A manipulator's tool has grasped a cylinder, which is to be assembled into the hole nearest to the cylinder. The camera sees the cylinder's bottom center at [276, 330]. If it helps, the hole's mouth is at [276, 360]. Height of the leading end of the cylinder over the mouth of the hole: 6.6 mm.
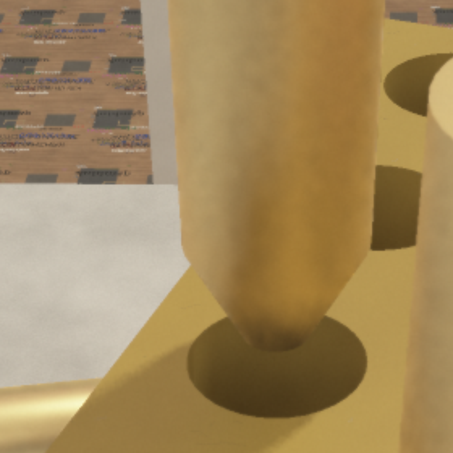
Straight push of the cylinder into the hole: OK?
Yes. It's lined up and straight, so push it straight in.
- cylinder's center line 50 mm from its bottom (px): [275, 49]
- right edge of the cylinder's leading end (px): [310, 330]
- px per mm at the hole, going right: 5.7
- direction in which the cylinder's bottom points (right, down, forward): [0.04, 0.69, 0.72]
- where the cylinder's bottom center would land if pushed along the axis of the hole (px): [276, 361]
